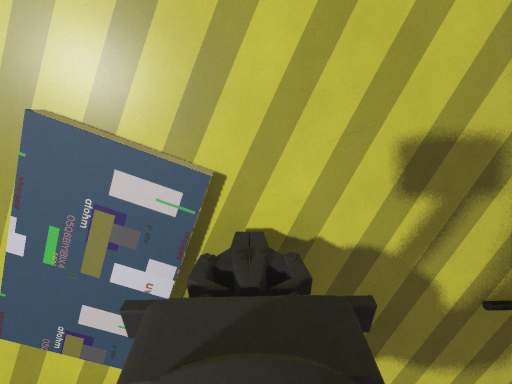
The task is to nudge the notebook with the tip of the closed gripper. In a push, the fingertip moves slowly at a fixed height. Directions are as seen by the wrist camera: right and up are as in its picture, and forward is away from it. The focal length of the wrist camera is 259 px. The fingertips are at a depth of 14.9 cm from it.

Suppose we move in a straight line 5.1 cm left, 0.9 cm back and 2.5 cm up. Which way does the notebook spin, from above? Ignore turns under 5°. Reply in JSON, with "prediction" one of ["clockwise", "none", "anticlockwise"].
{"prediction": "anticlockwise"}

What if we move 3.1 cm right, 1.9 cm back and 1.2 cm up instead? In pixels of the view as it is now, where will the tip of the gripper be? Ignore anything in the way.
[310, 230]

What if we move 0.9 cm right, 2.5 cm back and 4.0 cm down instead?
[267, 341]

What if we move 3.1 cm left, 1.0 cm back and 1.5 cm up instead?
[191, 222]
